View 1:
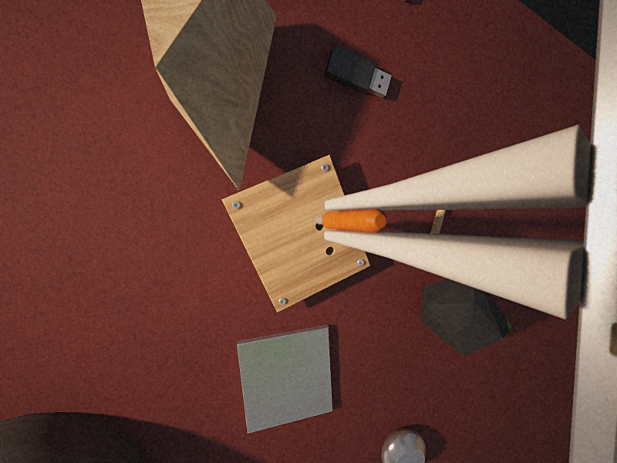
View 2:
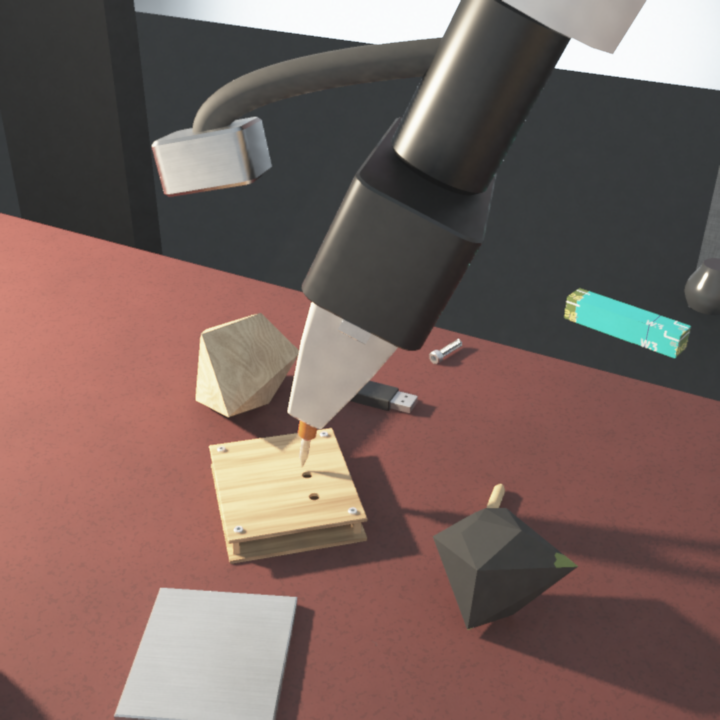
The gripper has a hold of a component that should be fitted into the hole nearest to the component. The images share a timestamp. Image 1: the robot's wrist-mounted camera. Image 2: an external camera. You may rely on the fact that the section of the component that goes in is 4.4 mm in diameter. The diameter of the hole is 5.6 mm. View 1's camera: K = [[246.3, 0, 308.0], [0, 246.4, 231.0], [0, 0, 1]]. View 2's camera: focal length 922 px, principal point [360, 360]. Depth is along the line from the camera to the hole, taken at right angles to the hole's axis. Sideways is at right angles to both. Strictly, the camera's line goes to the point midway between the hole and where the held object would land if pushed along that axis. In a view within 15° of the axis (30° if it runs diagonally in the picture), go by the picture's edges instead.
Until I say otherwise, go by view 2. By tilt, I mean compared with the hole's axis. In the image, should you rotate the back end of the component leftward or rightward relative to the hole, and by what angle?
Leftward, 9°
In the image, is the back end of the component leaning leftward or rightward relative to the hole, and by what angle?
Rightward, 9°
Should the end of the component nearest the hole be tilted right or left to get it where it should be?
right
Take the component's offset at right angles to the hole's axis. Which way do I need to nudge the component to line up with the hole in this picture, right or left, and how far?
Right, 2.5 mm
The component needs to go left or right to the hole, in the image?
Right
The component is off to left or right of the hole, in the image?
Left
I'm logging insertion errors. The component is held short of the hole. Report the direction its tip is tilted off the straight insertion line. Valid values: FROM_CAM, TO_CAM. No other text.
TO_CAM
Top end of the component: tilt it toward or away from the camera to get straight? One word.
toward
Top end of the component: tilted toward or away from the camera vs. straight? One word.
away
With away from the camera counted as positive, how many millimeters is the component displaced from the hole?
4.2 mm
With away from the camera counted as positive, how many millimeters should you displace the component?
-4.2 mm
